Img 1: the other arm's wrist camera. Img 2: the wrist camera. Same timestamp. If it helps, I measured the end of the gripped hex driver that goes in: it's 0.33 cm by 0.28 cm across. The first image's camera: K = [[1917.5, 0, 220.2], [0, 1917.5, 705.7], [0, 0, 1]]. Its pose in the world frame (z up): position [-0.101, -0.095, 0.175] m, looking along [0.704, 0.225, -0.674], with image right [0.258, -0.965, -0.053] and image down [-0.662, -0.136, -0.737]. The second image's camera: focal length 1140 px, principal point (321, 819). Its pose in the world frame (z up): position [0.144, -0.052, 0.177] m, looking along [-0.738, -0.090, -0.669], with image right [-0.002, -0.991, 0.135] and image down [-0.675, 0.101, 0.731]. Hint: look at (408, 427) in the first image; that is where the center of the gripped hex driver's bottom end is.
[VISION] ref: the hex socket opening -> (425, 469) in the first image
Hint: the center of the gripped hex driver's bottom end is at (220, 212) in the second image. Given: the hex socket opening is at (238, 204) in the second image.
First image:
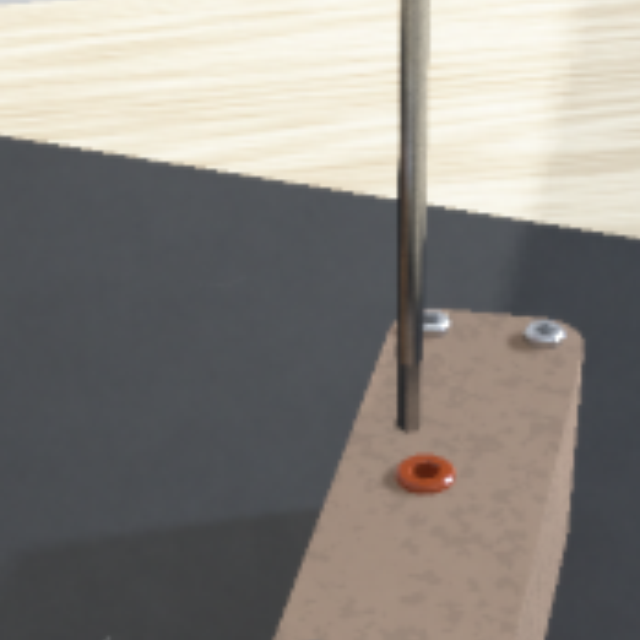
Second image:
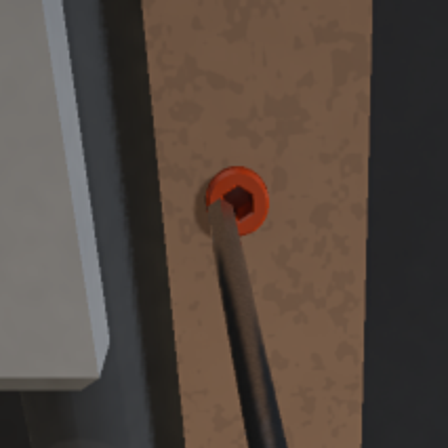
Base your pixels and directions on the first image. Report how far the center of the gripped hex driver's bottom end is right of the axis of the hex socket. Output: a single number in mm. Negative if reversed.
-2
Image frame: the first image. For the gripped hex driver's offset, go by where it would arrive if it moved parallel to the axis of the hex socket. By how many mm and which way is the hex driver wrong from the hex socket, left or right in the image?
2 mm left
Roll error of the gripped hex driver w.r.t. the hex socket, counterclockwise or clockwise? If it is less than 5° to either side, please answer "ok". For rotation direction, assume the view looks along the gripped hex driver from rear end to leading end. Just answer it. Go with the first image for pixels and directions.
ok
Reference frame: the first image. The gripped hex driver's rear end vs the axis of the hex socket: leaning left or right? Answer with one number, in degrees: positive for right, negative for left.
0
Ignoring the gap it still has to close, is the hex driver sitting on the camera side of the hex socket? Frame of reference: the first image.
No
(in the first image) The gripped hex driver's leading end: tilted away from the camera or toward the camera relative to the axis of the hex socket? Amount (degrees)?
0°
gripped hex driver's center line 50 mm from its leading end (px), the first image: (414, 35)
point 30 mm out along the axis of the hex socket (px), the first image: (430, 255)
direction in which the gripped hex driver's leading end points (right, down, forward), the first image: [0.05, 0.74, 0.67]
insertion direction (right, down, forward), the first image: [0.05, 0.74, 0.67]
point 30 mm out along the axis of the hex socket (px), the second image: (264, 315)
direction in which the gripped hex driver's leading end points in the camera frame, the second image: [-0.14, -0.73, 0.67]
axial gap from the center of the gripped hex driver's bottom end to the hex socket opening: 5 mm
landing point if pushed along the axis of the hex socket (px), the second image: (216, 195)
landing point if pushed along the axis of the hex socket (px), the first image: (408, 462)
